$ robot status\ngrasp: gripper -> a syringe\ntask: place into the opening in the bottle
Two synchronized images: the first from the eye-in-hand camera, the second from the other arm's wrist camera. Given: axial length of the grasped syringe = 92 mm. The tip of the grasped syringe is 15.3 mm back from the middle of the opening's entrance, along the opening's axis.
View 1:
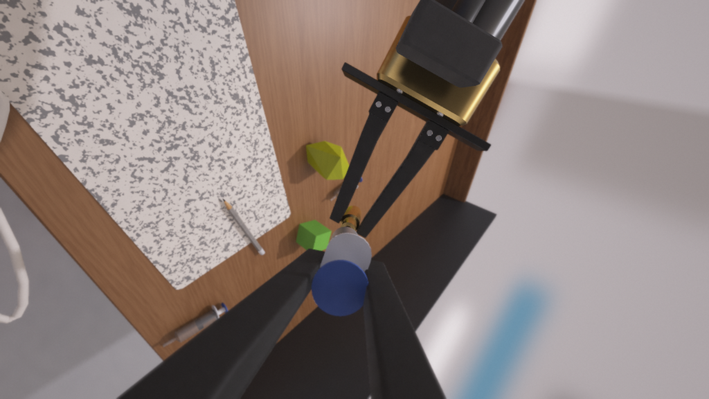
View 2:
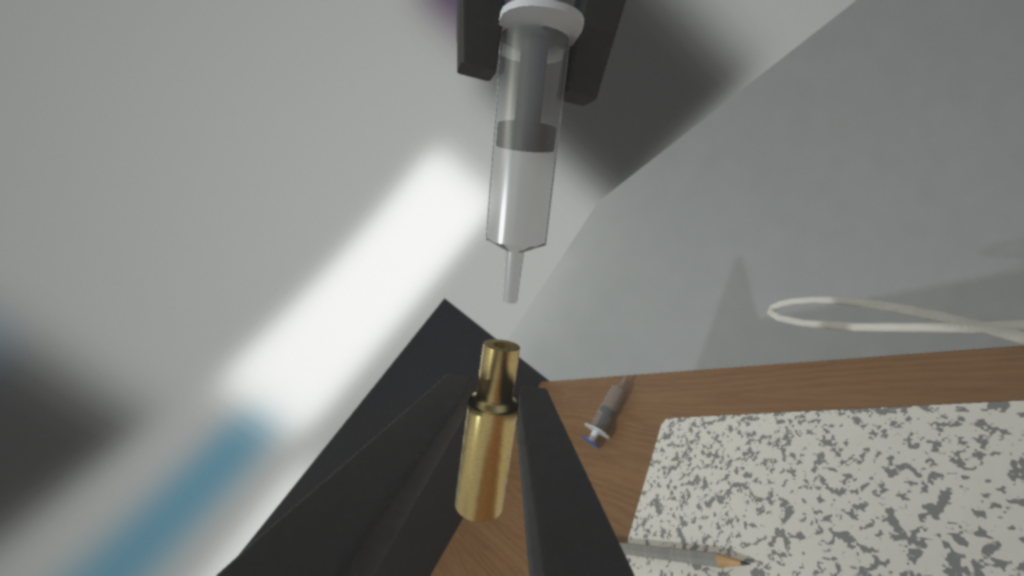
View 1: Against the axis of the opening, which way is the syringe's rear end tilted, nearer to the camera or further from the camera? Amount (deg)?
Nearer, 5°
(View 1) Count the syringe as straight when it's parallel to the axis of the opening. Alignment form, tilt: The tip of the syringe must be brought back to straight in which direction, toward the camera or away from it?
The tip must be brought back 5° toward the camera.
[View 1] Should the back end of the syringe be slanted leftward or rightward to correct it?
It should be slanted leftward.
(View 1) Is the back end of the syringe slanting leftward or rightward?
It slants rightward.
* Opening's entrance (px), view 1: (347, 229)
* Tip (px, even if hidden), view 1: (345, 233)
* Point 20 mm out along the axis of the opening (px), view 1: (345, 237)
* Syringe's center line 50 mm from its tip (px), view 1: (343, 255)
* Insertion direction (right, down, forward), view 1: [0.07, -0.15, 0.99]
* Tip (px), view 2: (509, 301)
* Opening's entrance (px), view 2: (501, 345)
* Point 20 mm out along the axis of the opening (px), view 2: (510, 286)
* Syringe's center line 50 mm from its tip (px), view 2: (525, 137)
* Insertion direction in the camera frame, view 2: [-0.14, 0.98, 0.14]
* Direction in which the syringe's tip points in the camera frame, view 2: [-0.10, 0.97, 0.23]
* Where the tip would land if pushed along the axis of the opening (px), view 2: (503, 346)
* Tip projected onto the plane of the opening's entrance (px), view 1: (347, 227)
